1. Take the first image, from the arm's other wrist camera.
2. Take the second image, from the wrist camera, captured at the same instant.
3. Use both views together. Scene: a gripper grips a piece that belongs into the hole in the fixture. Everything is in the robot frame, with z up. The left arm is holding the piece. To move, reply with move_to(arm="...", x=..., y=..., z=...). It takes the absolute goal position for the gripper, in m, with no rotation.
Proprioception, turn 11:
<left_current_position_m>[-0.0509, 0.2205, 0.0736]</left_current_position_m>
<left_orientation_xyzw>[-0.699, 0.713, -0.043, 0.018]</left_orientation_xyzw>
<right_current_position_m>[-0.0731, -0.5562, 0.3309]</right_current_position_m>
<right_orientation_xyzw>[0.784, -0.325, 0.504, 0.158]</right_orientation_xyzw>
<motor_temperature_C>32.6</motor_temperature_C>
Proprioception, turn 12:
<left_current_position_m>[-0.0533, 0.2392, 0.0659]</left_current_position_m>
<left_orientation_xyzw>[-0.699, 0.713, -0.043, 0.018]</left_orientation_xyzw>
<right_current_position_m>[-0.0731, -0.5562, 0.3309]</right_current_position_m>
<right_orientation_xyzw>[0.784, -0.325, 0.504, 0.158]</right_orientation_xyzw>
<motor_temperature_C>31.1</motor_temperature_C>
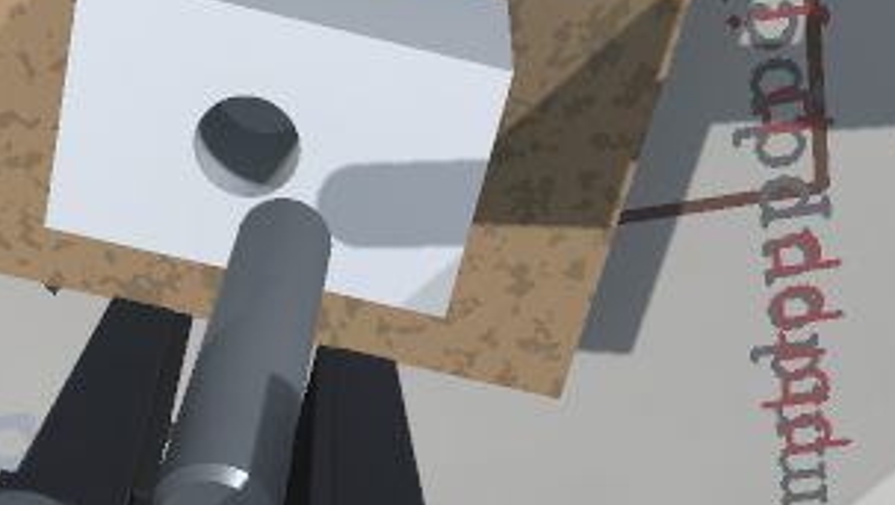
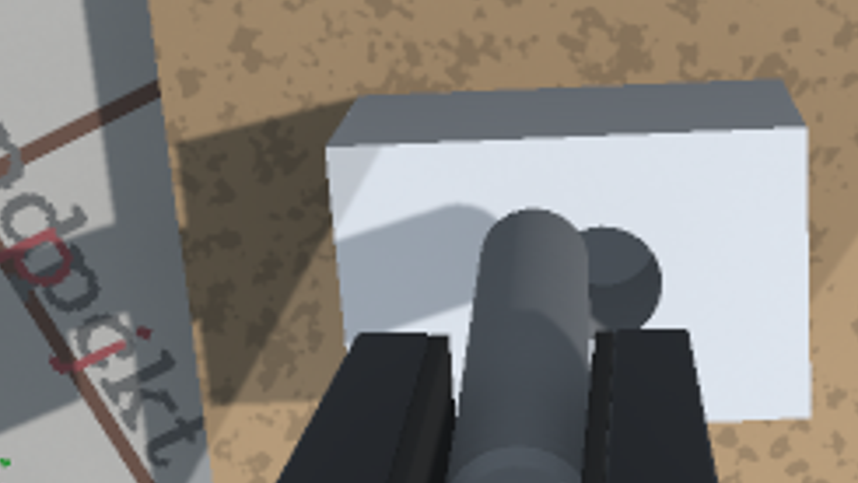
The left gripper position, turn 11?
[-0.0509, 0.2205, 0.0736]
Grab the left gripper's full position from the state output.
[-0.0533, 0.2392, 0.0659]
